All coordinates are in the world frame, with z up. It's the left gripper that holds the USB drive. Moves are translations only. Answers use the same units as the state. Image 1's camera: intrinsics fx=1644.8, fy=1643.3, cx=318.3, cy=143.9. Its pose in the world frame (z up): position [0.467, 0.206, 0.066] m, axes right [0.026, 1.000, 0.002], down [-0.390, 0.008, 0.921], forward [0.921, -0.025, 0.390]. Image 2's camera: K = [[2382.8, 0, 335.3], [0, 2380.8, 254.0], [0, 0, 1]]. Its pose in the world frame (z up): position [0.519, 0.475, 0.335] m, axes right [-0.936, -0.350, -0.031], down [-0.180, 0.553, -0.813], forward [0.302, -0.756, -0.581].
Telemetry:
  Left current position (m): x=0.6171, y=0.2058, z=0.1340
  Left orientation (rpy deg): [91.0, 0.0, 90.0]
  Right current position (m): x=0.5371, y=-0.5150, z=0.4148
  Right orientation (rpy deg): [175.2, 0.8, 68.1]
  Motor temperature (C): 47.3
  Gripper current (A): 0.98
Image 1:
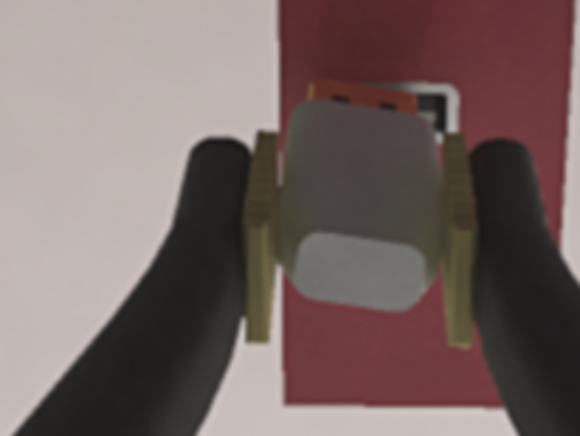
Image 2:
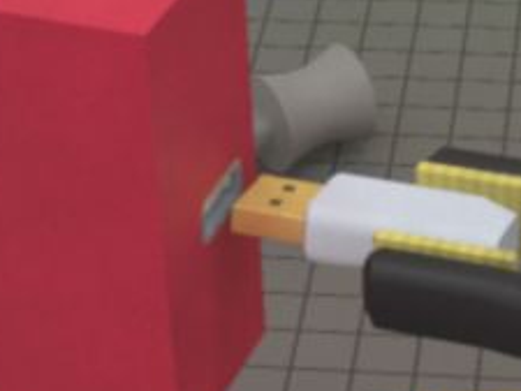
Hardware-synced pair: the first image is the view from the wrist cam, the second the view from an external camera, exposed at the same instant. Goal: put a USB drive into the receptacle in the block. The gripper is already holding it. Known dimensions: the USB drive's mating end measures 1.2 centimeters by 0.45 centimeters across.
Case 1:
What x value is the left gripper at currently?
0.6171 m
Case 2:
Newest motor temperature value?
47.3 C
